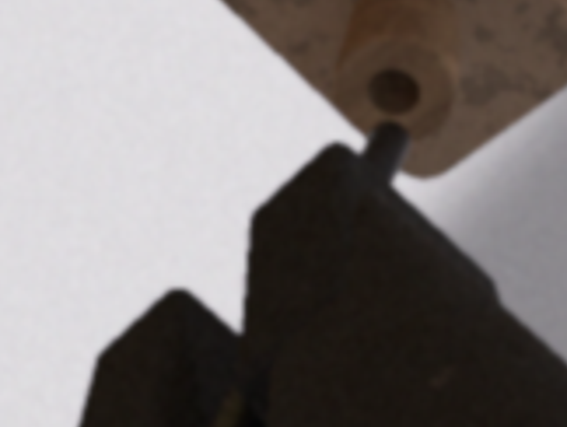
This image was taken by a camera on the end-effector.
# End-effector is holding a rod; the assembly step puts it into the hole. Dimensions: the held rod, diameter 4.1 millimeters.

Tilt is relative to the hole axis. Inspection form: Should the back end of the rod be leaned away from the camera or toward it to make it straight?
The back end should be leaned 10° away from the camera.

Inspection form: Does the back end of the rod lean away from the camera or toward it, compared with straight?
The back end leans 10° toward the camera.

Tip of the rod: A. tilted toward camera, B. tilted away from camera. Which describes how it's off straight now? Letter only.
B

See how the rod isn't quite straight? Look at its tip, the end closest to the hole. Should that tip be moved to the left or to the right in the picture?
Left
